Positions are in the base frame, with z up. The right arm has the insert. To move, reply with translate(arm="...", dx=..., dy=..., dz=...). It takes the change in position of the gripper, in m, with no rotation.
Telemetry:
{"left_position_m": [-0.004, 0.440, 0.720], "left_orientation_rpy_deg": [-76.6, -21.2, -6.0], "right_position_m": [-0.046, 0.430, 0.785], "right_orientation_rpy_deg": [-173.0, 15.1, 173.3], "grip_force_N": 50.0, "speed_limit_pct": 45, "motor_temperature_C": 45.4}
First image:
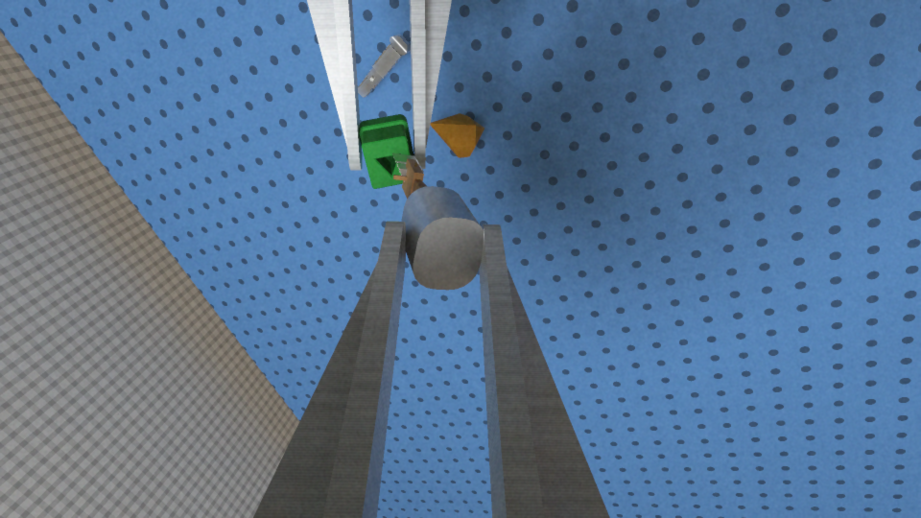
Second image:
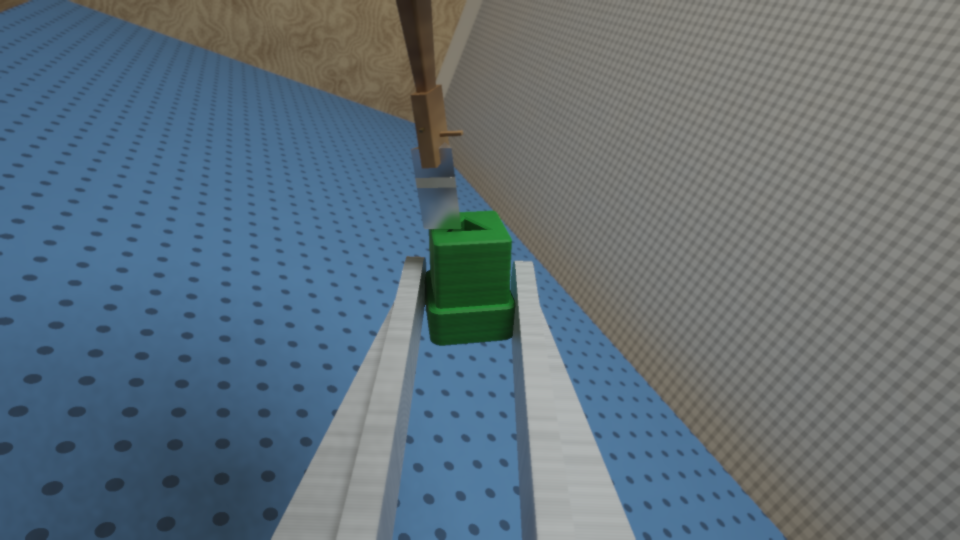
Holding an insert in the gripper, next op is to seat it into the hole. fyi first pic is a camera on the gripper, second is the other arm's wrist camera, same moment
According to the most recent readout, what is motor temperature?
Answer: 45.4 C
